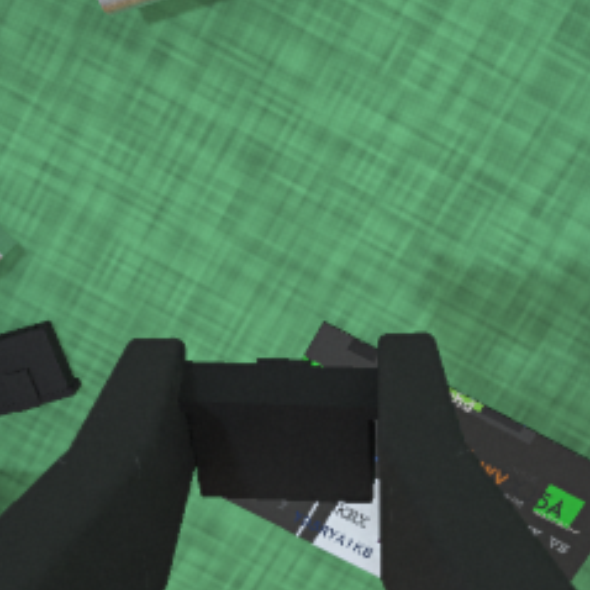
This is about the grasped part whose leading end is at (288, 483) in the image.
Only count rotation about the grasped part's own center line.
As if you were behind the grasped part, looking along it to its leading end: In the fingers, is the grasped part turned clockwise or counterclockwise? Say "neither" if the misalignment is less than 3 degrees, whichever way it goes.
clockwise

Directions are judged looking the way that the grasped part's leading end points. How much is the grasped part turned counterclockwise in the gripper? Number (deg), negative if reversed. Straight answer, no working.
-4

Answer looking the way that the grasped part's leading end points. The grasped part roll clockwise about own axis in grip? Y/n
yes
